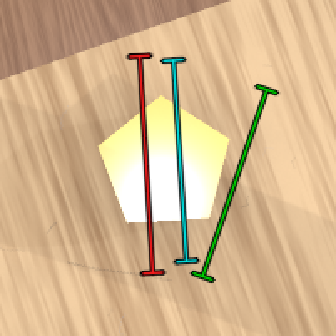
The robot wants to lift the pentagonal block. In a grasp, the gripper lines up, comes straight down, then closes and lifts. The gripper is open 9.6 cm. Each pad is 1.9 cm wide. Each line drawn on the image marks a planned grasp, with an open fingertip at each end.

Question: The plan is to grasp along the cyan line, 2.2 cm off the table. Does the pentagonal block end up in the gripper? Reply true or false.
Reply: true
